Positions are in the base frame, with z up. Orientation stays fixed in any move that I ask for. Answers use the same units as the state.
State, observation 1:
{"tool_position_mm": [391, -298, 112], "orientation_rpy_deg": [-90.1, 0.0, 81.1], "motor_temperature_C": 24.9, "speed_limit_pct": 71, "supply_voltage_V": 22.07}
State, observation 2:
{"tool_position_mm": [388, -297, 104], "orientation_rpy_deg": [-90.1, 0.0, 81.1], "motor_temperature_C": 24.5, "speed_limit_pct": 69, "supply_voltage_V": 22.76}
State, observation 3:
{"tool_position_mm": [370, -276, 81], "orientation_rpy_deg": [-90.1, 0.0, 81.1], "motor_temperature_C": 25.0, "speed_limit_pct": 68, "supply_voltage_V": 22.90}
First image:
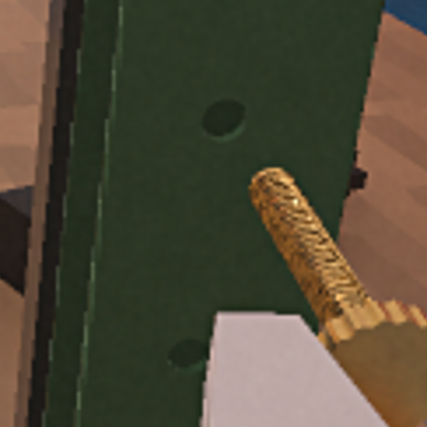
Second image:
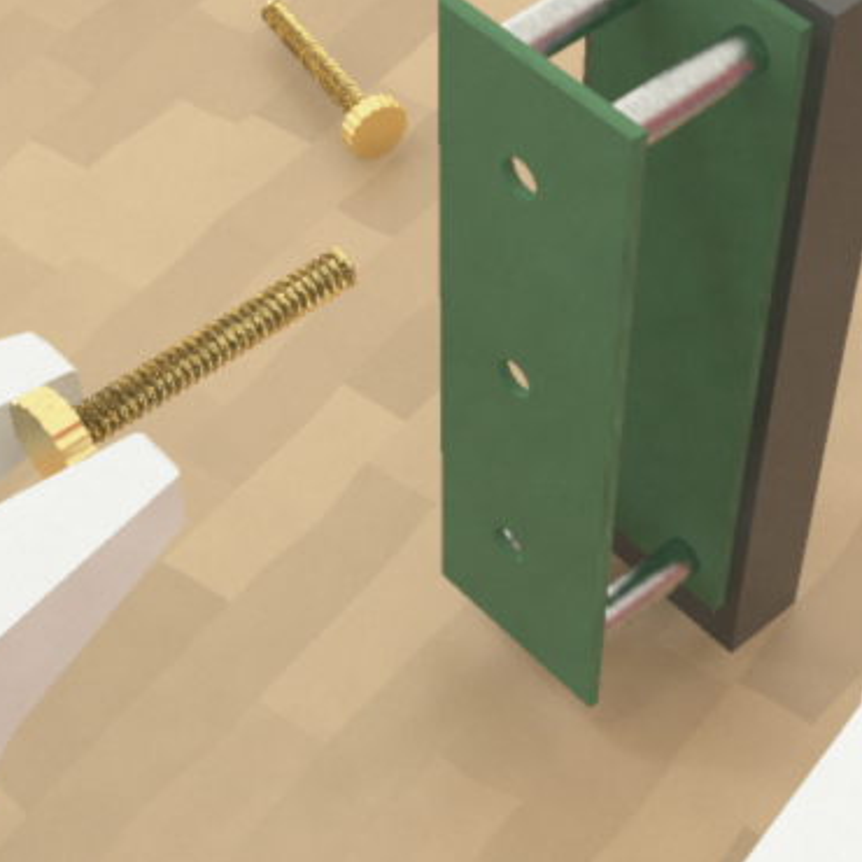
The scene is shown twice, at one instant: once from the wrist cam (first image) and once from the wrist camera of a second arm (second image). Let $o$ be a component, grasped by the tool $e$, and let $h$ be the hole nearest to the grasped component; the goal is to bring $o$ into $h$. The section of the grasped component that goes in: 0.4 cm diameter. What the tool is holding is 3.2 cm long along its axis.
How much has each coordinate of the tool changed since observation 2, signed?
[-18, 21, -23]
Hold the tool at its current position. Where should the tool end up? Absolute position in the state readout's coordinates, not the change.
[370, -276, 81]
